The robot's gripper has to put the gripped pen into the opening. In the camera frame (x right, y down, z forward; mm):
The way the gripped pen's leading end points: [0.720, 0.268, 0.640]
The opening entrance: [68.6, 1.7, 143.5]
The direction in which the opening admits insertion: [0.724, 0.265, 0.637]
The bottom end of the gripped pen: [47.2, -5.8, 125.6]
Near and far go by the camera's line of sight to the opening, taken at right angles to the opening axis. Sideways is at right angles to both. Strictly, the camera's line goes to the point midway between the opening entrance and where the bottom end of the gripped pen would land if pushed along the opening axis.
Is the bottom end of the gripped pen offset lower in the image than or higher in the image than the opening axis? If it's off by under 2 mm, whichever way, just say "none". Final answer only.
none
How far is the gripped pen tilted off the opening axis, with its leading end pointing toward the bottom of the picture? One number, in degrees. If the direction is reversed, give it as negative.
0
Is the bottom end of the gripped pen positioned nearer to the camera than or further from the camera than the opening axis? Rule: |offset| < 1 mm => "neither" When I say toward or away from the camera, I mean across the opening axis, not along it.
neither
